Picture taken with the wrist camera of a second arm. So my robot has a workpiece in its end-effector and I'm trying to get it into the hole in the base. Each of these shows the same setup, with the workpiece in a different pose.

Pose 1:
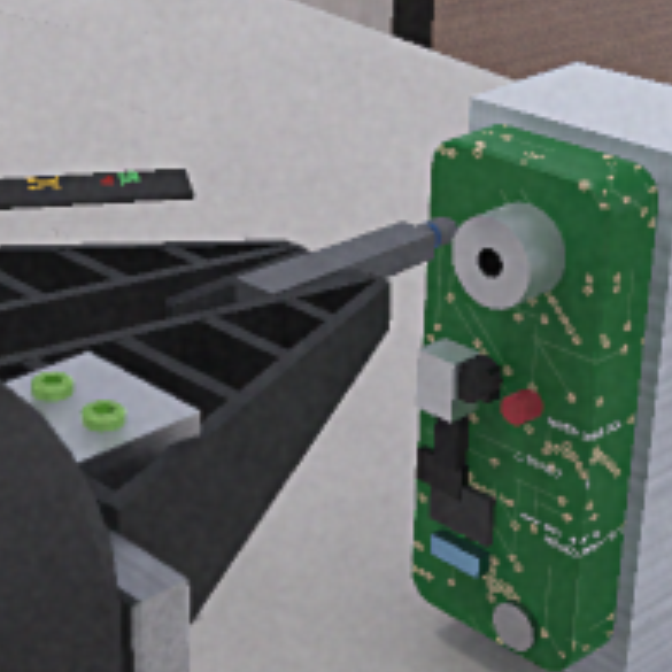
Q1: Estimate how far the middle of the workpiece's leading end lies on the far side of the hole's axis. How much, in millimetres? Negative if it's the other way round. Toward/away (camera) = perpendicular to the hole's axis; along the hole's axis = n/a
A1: 1.3

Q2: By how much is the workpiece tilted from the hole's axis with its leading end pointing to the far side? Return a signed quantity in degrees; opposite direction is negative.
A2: 0
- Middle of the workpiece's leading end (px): (451, 227)
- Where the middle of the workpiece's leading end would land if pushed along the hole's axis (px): (465, 221)

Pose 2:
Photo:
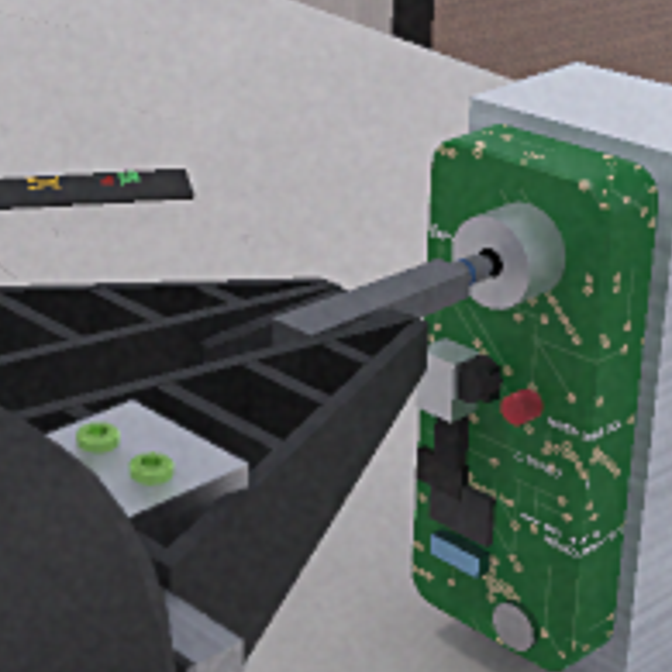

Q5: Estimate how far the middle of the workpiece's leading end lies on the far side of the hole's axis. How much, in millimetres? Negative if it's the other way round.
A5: 0.0

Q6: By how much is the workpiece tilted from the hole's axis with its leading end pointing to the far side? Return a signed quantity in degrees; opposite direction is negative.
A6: 0
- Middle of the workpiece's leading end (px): (486, 264)
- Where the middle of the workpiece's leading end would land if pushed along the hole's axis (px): (489, 262)

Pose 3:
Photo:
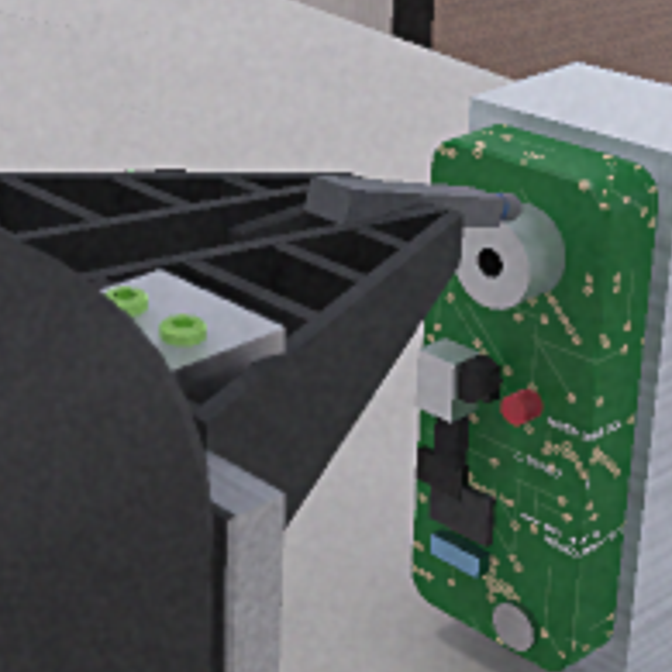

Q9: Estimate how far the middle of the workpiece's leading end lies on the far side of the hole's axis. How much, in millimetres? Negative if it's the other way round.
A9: -8.1

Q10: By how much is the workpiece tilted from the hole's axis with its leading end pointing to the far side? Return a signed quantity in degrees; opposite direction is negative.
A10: 9
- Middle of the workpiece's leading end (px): (515, 208)
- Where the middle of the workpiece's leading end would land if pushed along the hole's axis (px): (518, 207)

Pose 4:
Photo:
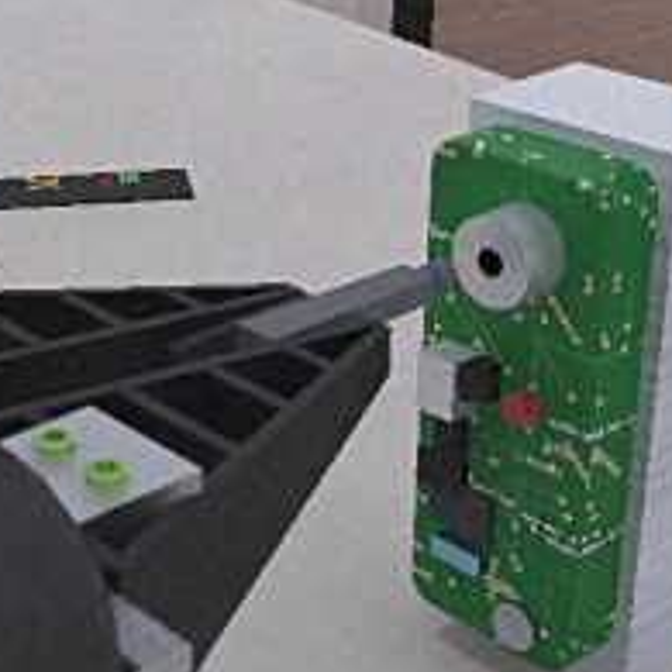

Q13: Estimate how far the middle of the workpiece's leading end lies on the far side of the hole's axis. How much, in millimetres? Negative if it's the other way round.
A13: 3.3

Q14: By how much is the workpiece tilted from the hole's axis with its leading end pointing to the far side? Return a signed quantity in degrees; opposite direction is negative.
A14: 0
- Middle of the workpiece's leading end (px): (451, 269)
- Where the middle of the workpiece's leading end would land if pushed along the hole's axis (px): (469, 262)
